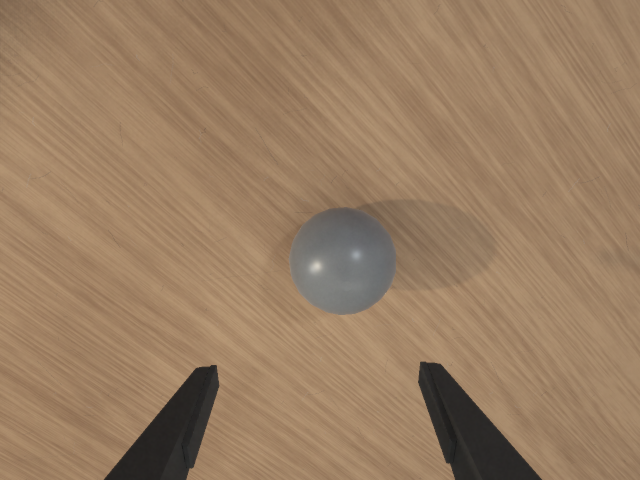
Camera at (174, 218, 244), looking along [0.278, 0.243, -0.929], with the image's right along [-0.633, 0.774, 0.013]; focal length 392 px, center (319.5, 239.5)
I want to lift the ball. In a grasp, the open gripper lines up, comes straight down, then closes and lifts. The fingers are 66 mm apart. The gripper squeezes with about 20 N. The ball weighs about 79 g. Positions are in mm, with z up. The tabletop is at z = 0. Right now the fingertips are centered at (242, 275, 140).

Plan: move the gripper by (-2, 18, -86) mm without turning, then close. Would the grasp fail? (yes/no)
yes

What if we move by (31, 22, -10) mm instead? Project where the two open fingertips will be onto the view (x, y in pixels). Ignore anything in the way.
(226, 435) and (396, 432)

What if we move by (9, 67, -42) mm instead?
(346, 396) and (484, 394)

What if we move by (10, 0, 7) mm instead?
(195, 409) and (401, 405)

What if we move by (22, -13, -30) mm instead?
(177, 341) and (339, 338)
